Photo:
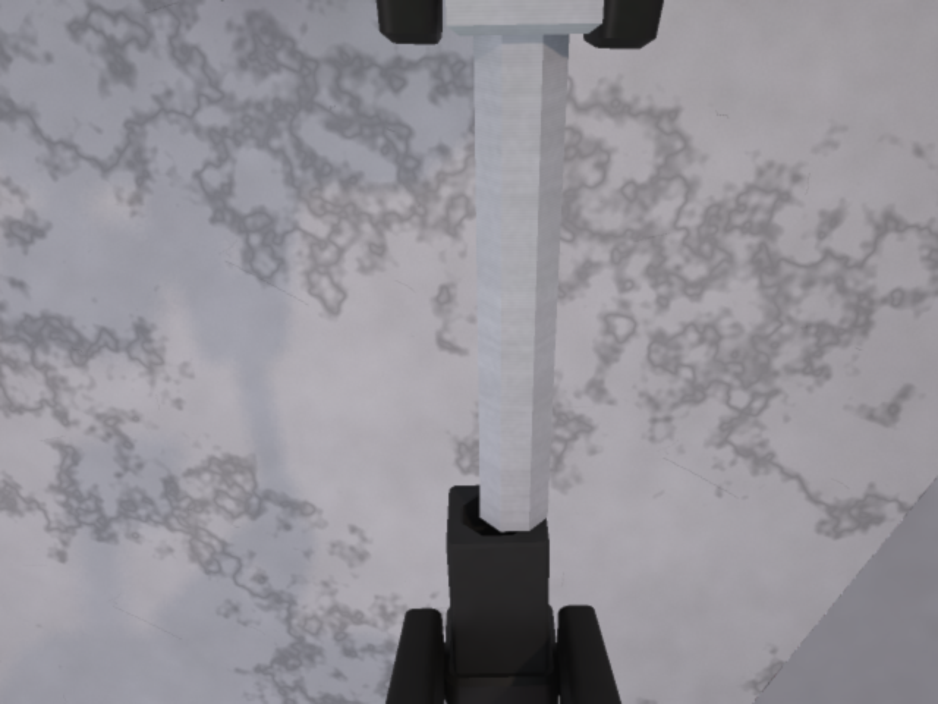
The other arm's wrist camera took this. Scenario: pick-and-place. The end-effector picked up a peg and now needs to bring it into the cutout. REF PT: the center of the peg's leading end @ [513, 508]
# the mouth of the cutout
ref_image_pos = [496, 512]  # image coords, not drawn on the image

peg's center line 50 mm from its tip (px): [519, 120]
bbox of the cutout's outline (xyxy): [462, 491, 531, 534]
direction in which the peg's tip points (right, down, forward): [0.02, 0.85, 0.53]
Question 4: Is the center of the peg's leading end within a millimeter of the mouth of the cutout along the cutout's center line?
yes
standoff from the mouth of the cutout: 0.5 mm
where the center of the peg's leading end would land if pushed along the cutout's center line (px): [513, 512]
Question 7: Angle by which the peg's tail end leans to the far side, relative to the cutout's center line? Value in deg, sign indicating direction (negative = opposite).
-5
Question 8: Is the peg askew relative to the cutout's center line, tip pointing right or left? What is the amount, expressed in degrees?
left, 1 degree
